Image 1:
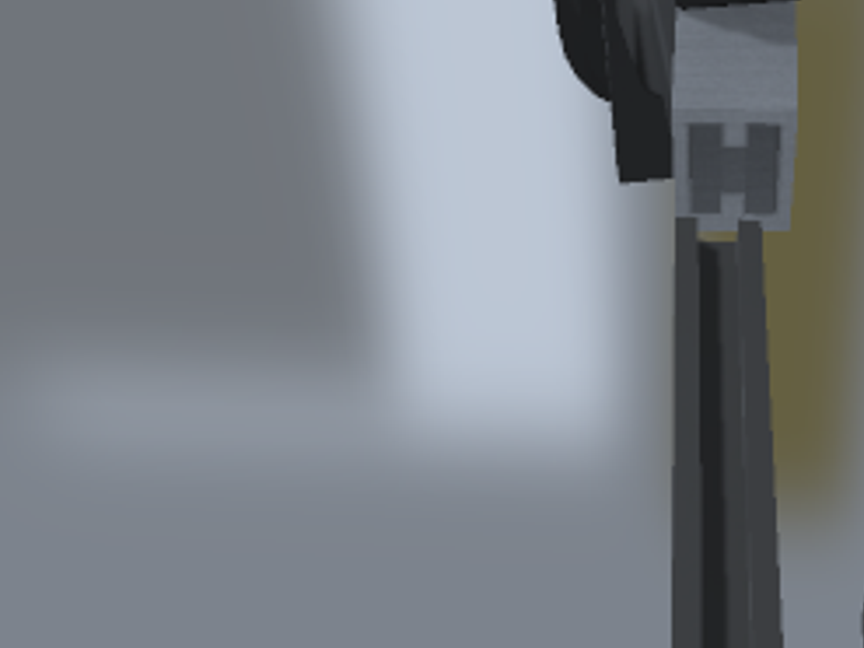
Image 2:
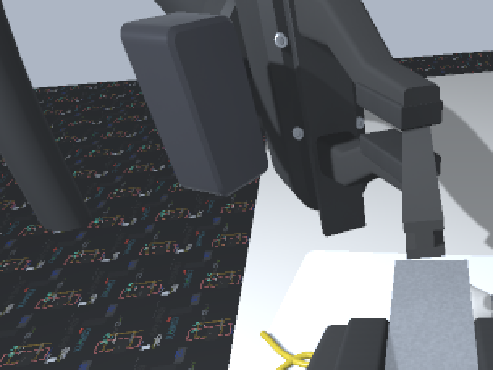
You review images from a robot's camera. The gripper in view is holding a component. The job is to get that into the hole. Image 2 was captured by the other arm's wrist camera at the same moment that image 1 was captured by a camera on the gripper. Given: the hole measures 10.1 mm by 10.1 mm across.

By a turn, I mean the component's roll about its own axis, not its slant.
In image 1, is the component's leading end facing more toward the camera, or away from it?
Away

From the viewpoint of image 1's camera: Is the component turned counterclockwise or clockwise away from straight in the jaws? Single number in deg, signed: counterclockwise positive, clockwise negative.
-4

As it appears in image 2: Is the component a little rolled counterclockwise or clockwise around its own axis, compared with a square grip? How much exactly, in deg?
Counterclockwise, 4 degrees

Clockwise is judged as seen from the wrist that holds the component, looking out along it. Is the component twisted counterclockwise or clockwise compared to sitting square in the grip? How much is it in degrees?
Clockwise, 4 degrees
